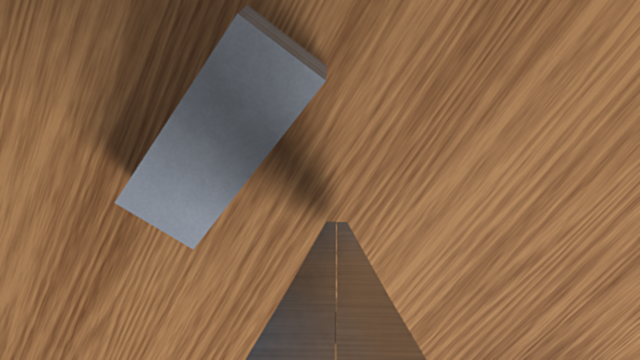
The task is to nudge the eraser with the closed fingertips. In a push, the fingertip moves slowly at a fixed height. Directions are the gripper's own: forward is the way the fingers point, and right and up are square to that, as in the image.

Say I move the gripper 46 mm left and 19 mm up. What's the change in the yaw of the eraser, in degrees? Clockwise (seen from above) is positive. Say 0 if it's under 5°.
39

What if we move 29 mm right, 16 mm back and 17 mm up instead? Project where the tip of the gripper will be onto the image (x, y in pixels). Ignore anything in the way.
[466, 212]

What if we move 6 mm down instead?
[336, 250]
